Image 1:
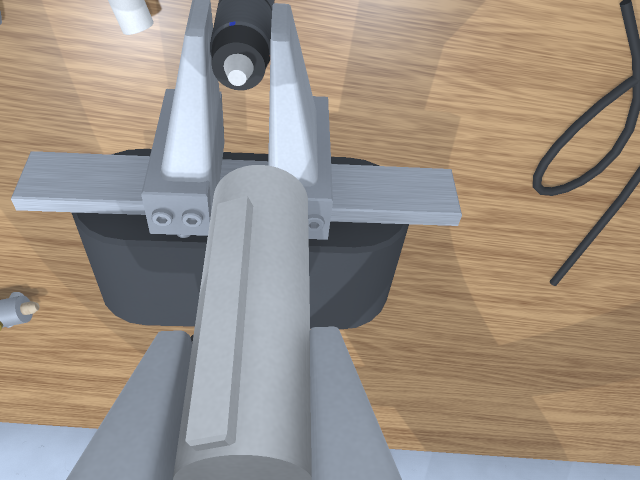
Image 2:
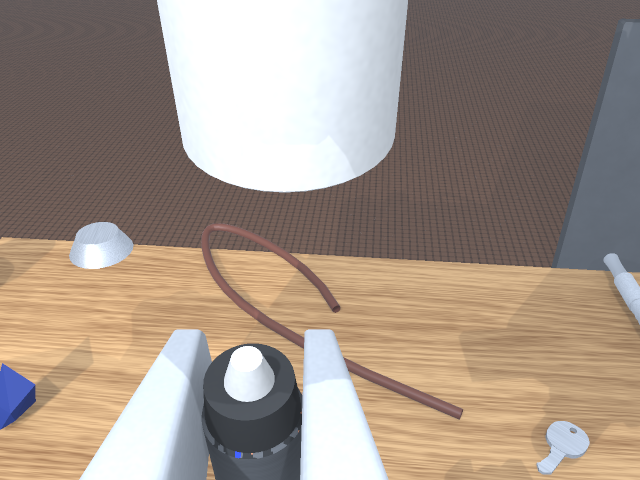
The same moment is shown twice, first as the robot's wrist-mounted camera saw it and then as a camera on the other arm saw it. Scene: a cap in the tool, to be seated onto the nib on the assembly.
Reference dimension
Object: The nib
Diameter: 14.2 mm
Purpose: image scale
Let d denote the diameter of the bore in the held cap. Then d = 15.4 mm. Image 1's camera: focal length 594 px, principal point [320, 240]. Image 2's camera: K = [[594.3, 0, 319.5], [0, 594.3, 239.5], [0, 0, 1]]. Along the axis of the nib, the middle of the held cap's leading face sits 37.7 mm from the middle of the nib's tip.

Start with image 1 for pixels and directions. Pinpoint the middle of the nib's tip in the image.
[237, 78]
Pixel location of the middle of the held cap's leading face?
[261, 200]
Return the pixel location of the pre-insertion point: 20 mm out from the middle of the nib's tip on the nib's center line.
[230, 128]
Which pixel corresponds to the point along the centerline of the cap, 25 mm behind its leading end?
[254, 301]
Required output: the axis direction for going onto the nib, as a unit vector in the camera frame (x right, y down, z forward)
[-0.03, -0.72, 0.69]
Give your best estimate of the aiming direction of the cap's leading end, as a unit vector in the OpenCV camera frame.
[-0.03, -0.72, 0.69]
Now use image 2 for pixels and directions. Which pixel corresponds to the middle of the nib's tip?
[246, 358]
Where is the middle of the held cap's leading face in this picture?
[289, 130]
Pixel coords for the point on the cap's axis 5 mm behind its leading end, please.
[286, 77]
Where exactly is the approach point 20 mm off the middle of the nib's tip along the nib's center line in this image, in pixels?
[231, 249]
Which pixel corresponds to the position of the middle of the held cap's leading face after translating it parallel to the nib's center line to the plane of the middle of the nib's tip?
[299, 382]
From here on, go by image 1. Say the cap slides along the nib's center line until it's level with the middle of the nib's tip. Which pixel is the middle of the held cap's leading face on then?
[267, 93]
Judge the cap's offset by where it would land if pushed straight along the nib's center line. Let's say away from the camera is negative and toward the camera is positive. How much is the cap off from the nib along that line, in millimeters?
-3.2 mm
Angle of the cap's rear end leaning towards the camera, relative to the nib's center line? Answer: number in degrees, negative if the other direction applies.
0
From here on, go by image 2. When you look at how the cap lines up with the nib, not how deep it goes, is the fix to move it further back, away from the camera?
Yes
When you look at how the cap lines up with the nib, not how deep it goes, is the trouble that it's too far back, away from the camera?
No
